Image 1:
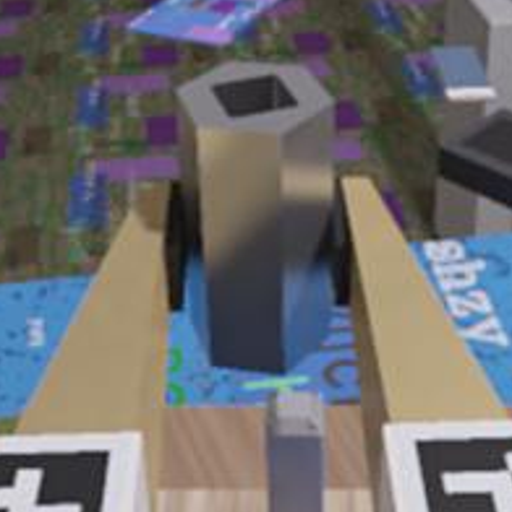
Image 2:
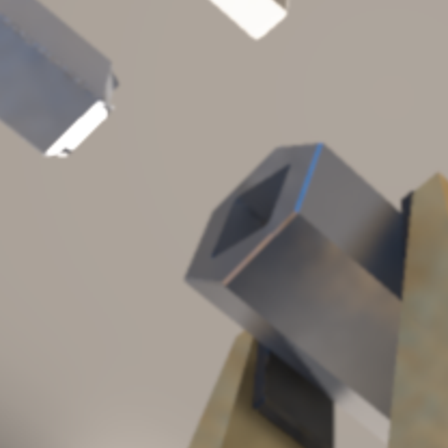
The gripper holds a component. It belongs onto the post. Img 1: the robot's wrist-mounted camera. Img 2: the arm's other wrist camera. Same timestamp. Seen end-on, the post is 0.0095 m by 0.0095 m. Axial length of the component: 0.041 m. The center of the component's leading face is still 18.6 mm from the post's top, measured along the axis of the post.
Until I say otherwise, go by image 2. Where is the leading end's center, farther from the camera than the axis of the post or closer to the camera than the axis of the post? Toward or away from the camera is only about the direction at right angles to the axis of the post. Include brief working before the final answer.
Image 2: leading end at [251, 210], post at [92, 119]
Image 1: leading end at [259, 329], post at [294, 404]
Let g be the gap along the axis, d the offset away from image 2's camera, and s the offset downward in image 2
s ≈ -3.0 mm
In image 2 it looks 19.3 mm out along the axis: 0.98 g - 0.22 d = 19.3
In image 1 it looks 10.9 mm out along the axis: 0.72 g + 0.63 d - 0.3 s = 10.9
Solving: g = 18.5 mm, d = -5.3 mm
Answer: Closer
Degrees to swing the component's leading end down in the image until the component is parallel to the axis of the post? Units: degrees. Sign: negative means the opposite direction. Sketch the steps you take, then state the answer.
Leading end at [251, 210]
20 mm back along its center line: [377, 317]
If it were straight, that would be at [378, 314]
The difference has a component of 3.2 px down in the image
At about 8.85 px/mm, that's 3.2 / 8.85 = 0.4 mm
Its rear end leans asin(0.4 / 20) = 1° that way, so its leading end points up in the image
Answer: 1
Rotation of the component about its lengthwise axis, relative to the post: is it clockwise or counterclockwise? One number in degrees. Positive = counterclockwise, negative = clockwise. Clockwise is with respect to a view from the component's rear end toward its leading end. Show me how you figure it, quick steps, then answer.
Across its leading end, its midline runs from [197, 244] to [309, 174]
Matched to the post, that would run from [191, 264] to [312, 155]
So it's rolled about 21° counterclockwise
Answer: 21
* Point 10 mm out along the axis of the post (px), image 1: [293, 357]
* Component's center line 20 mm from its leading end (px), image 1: [257, 222]
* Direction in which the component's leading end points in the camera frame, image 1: [0.01, 0.89, 0.46]
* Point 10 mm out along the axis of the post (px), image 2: [163, 175]
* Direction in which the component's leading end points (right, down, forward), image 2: [-0.68, -0.64, -0.35]
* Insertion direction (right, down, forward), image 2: [-0.69, -0.62, -0.37]
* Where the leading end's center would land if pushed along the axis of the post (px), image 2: [120, 104]
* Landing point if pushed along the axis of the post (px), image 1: [263, 420]
